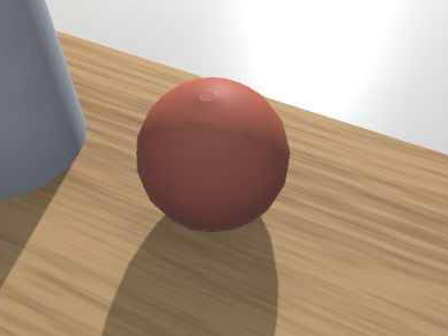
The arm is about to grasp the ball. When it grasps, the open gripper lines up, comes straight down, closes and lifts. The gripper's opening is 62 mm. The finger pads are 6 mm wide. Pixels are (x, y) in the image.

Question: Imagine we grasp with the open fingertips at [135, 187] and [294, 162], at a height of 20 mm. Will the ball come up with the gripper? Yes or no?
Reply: Yes
